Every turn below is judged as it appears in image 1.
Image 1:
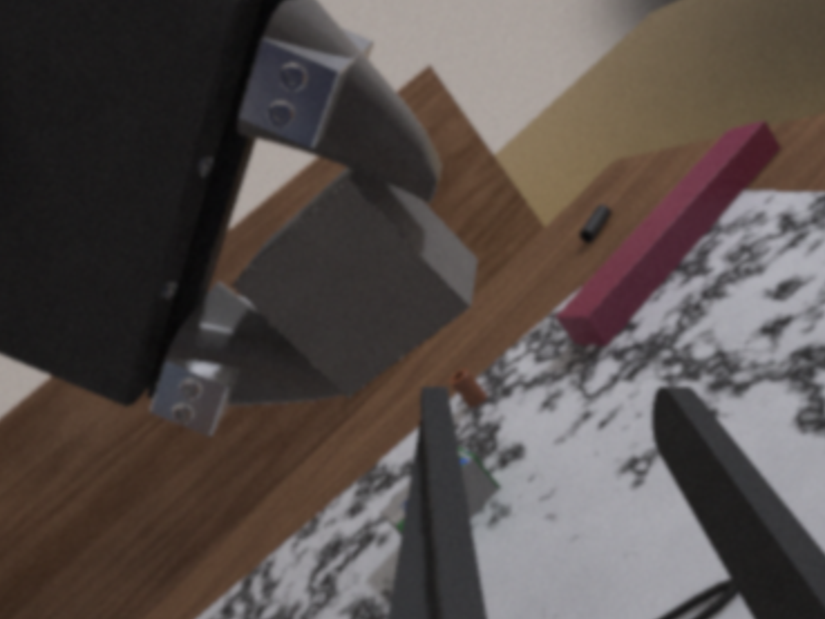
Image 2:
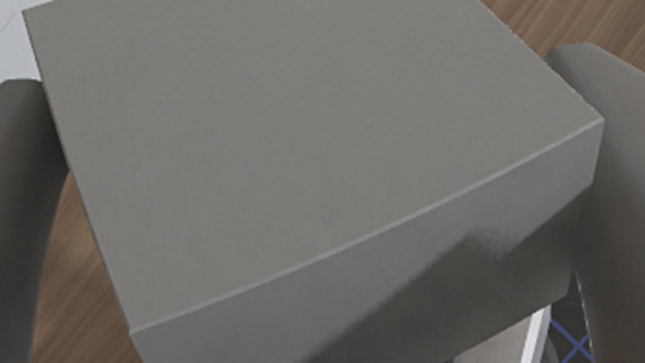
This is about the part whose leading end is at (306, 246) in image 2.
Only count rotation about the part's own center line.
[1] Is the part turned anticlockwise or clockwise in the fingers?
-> Clockwise
